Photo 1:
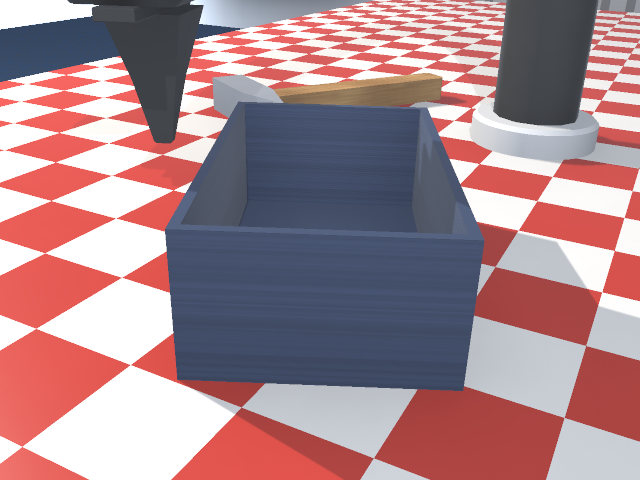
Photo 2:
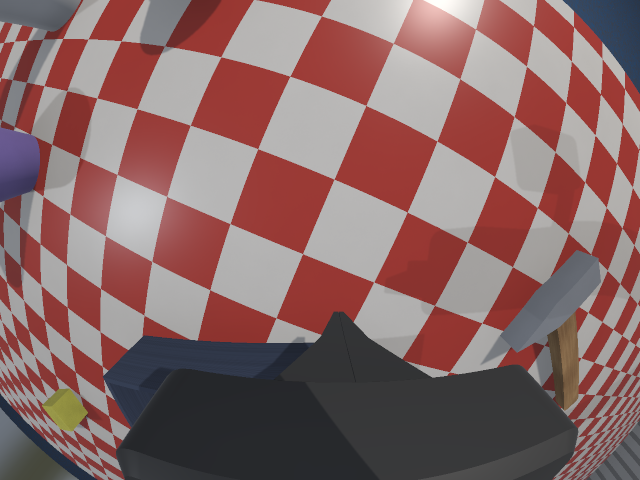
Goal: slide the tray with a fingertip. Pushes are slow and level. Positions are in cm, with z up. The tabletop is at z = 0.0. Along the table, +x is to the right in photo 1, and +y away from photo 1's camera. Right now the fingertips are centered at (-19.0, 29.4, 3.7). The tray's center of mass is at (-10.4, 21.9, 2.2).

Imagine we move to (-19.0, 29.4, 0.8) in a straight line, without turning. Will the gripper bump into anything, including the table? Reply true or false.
false
